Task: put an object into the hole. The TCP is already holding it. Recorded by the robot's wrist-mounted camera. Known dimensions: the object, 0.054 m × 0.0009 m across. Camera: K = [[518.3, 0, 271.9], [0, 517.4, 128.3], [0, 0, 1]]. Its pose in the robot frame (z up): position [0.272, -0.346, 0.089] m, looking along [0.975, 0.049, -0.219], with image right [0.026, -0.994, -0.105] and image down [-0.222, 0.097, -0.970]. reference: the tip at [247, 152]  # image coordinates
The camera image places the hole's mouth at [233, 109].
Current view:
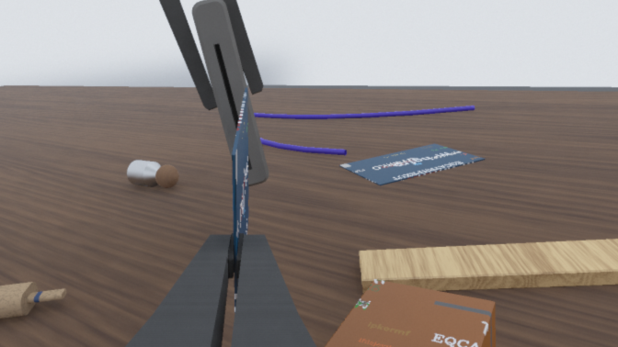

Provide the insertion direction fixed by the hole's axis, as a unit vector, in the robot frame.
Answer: [0.99, 0.14, 0.03]

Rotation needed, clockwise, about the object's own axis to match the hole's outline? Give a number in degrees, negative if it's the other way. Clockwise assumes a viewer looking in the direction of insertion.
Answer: -14

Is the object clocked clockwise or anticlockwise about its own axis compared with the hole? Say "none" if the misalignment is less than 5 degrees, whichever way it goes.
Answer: clockwise

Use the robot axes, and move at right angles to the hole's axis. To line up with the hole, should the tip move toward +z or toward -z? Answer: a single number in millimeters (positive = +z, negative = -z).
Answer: +16.8

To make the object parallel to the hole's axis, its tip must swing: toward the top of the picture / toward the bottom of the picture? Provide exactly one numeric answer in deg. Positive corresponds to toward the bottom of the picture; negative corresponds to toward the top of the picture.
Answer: +1

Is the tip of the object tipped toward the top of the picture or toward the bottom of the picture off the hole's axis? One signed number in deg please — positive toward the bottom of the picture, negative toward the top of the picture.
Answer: -1

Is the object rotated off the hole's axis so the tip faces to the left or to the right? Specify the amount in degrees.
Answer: right, 6 degrees

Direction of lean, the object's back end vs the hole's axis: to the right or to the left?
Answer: left

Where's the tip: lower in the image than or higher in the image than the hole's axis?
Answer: lower

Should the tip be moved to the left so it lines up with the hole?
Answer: yes

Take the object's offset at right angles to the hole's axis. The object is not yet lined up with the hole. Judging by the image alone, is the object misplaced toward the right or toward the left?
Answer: Toward the right

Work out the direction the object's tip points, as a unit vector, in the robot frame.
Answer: [1.00, 0.04, 0.04]

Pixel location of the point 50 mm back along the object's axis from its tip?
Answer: [241, 201]

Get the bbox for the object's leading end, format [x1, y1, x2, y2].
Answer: [245, 91, 248, 210]

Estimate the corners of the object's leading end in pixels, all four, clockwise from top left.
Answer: [245, 91], [247, 91], [248, 210], [246, 210]

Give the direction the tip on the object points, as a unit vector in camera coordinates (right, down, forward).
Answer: [-0.01, -0.26, 0.97]

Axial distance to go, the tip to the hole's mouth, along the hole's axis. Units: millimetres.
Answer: Unclear when looking along the axis: about 0 to 17 mm. A side view would settle it.

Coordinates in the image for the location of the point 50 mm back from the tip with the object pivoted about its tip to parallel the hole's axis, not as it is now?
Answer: [257, 197]

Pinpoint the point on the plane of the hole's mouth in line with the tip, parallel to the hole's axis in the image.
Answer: [245, 146]
